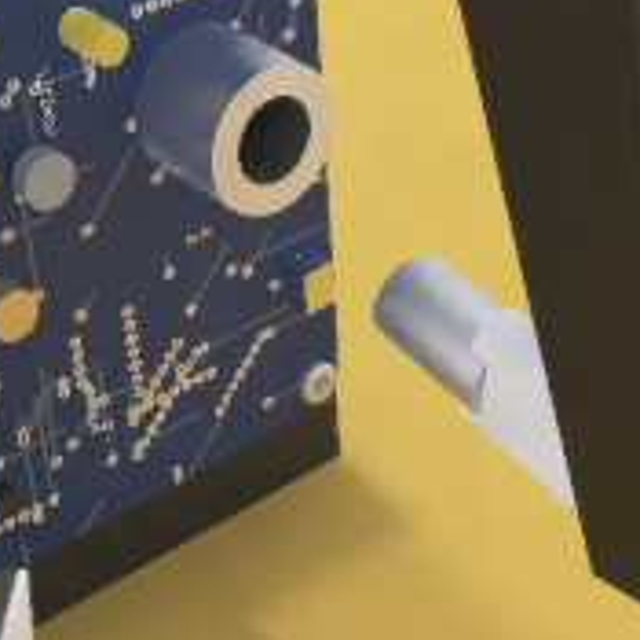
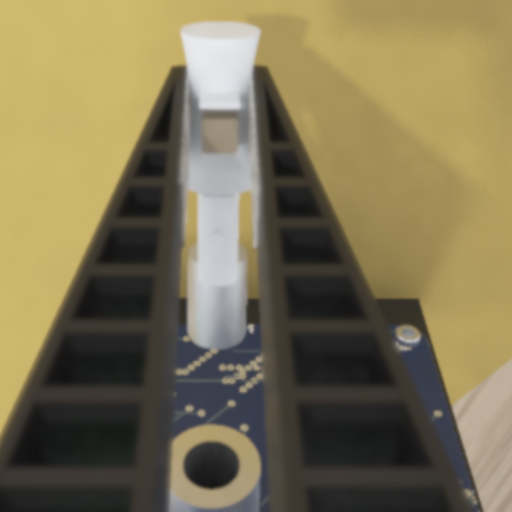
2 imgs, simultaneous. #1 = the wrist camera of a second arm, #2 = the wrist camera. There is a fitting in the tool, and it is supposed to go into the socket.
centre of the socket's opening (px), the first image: [274, 140]
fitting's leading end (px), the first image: [406, 292]
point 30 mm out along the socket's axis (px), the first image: [429, 228]
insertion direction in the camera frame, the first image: [-0.65, -0.48, 0.59]
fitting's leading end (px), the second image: [216, 333]
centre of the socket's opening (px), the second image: [211, 464]
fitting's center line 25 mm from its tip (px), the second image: [218, 223]
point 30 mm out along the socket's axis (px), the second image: [211, 357]
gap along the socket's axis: 27 mm
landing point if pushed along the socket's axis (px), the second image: [216, 424]
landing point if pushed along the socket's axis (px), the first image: [273, 213]
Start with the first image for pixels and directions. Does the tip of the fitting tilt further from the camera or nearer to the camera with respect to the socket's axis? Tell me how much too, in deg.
7 deg nearer
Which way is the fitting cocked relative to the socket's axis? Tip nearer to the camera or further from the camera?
nearer
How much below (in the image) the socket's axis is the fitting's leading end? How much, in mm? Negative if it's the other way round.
8
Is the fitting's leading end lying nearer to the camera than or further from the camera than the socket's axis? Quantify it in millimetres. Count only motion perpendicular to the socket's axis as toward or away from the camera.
6 mm further
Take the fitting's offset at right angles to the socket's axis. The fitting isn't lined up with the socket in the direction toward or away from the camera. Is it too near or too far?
Too far
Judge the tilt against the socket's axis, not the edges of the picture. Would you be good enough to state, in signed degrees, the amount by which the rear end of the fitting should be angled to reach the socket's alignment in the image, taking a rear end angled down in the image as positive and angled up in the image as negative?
-8°
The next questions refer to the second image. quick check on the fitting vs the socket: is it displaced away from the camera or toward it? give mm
away from the camera, 10 mm
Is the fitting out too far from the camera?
Yes
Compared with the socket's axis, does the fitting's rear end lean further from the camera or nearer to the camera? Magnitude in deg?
11 deg further
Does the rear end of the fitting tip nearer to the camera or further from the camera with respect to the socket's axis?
further
